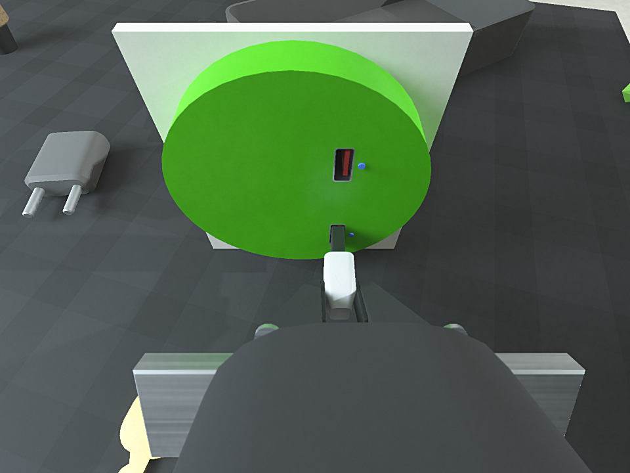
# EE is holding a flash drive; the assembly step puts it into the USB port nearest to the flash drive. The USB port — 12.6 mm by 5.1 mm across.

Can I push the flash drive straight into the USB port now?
Yes. It's lined up and straight, so slide it straight in.
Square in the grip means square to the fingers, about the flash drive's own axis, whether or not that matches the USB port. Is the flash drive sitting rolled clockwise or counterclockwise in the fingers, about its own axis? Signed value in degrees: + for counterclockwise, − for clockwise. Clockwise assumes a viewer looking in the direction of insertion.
0
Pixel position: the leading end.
(336, 234)
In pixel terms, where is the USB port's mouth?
(336, 234)
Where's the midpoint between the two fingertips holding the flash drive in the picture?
(338, 291)
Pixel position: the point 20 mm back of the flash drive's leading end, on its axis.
(339, 282)
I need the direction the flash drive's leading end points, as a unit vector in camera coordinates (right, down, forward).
[0.00, -0.83, 0.56]
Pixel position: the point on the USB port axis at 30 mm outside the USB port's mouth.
(340, 308)
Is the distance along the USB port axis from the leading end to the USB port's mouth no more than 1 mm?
Yes
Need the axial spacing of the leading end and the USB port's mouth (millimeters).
0.1
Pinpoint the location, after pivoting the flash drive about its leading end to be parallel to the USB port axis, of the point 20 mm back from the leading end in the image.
(339, 282)
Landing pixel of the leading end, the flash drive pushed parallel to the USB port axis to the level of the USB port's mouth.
(336, 234)
